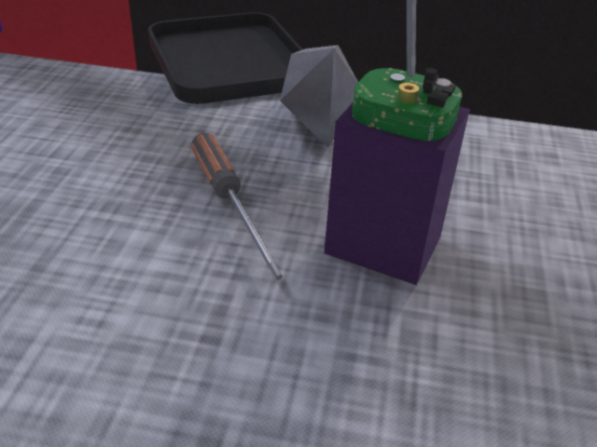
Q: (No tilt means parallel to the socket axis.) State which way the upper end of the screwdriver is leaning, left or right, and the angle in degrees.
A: Left, 8 degrees
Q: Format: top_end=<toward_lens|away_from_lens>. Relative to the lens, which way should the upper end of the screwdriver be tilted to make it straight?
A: top_end=away_from_lens
